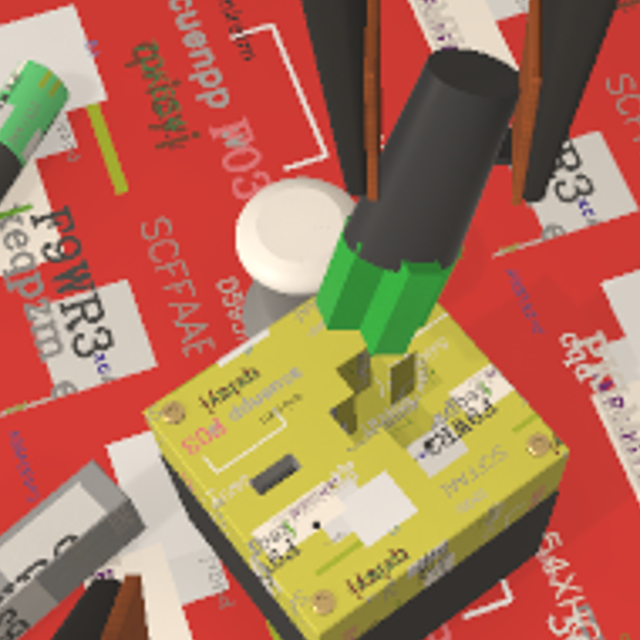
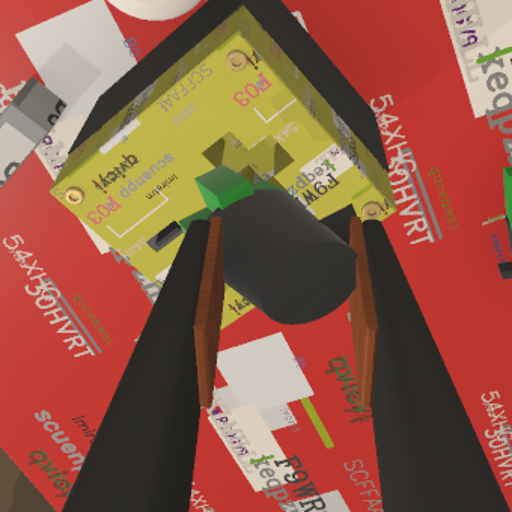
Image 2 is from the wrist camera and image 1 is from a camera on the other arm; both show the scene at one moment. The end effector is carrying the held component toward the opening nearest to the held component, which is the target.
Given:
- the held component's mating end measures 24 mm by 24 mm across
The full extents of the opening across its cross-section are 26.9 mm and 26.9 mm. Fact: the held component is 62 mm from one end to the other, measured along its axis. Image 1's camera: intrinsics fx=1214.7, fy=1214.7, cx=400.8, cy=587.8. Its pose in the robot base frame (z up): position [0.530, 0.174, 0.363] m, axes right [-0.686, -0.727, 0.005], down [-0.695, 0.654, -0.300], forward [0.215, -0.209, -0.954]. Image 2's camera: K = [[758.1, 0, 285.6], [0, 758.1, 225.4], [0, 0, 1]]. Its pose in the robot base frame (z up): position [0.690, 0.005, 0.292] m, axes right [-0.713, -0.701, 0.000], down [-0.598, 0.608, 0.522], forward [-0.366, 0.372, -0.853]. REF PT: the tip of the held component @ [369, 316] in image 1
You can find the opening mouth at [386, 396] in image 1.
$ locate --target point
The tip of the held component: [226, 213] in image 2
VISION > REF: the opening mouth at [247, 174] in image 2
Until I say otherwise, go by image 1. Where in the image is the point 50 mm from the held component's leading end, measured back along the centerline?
[452, 126]
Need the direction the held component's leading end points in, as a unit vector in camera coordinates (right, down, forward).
[-0.33, 0.54, 0.77]
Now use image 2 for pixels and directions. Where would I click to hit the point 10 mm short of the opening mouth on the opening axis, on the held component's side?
[245, 191]
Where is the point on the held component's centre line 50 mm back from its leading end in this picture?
[291, 266]
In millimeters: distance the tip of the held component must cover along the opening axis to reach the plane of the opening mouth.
29.6 mm
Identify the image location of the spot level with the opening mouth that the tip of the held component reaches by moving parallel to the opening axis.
[233, 160]
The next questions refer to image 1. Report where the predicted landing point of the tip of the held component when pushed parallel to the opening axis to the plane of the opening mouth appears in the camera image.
[371, 379]
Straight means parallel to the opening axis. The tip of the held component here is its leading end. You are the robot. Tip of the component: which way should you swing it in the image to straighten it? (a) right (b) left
a
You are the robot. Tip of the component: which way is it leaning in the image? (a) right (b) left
b
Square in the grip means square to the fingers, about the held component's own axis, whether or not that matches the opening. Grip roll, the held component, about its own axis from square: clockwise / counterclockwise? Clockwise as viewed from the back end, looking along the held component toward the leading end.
Counterclockwise
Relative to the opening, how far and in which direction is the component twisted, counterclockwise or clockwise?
It's twisted 20.0° clockwise.
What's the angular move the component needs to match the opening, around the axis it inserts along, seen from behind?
20.0 degrees counterclockwise
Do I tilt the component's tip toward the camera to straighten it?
No.
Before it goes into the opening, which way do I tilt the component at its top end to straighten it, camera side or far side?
Camera side
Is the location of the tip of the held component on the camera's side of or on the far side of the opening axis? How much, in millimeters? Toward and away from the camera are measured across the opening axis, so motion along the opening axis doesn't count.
Far side, 4.7 mm
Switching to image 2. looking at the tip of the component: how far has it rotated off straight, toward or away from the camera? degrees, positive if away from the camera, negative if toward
+20.3°
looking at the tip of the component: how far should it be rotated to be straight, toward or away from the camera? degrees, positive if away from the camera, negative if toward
-20.3°
